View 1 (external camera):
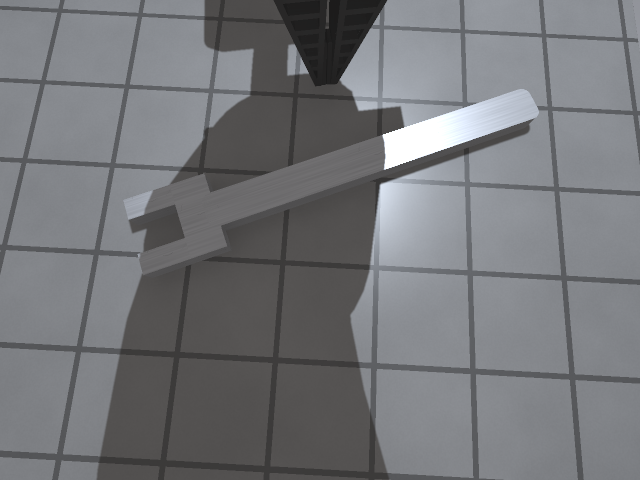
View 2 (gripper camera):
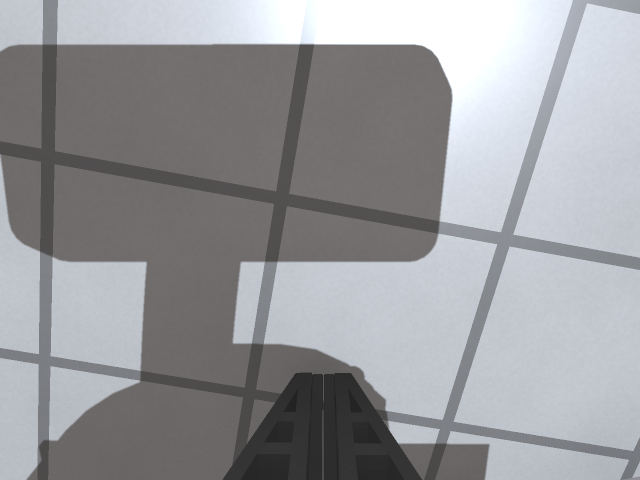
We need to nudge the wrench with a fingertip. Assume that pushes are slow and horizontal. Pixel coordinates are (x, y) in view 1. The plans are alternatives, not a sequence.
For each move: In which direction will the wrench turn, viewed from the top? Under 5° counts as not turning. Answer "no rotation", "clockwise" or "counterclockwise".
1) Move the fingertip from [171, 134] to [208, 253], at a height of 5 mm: counterclockwise
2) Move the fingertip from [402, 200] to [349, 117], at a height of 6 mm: counterclockwise
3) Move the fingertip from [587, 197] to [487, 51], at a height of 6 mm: counterclockwise
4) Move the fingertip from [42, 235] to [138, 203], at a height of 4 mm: no rotation
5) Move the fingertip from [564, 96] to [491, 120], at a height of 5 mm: no rotation
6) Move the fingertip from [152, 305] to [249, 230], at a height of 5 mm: no rotation
